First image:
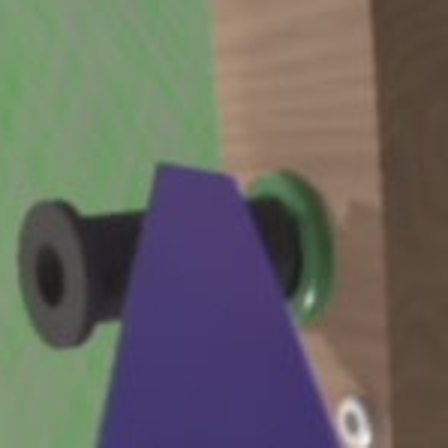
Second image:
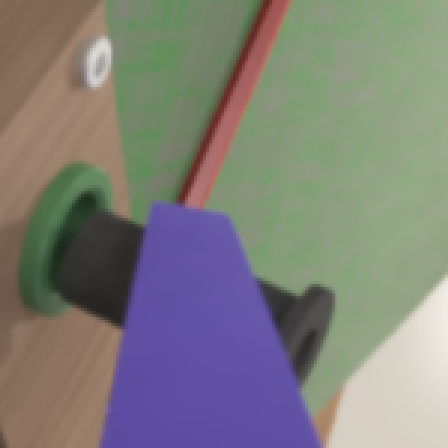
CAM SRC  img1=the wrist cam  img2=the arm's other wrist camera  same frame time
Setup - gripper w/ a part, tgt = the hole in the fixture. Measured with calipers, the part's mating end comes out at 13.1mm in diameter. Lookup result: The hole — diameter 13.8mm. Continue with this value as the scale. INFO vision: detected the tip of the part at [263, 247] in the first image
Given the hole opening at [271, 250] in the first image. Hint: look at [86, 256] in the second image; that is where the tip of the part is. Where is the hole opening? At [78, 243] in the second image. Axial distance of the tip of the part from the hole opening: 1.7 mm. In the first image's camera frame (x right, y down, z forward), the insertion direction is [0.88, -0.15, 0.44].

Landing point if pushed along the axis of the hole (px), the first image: [274, 245]
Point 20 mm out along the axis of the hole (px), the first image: [133, 269]
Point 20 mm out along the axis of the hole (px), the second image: [219, 293]
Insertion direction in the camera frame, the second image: [-0.90, -0.34, 0.27]
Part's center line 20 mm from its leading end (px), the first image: [130, 264]
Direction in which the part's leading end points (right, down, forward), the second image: [-0.86, -0.42, 0.29]

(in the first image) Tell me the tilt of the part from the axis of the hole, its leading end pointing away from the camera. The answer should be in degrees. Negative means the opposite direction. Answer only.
5.1

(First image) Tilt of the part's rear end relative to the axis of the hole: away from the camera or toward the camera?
Toward
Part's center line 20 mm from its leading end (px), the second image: [222, 319]
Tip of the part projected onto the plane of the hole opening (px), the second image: [75, 252]

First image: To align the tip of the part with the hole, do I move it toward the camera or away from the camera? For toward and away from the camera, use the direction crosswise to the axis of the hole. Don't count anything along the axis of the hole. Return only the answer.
Away
